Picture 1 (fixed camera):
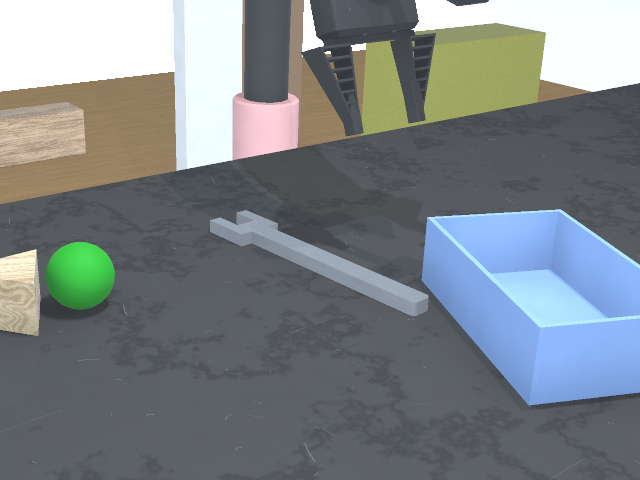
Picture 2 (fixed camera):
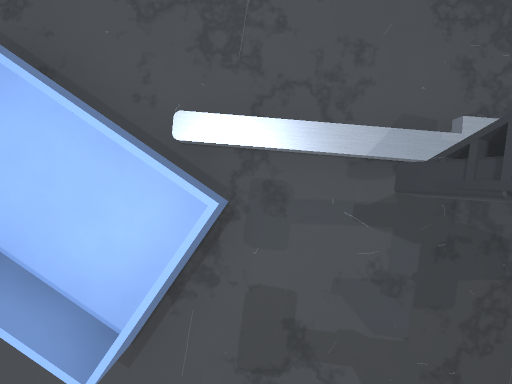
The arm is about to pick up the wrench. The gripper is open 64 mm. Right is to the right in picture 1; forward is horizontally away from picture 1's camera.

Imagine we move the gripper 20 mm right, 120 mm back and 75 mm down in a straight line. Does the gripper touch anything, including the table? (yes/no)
yes
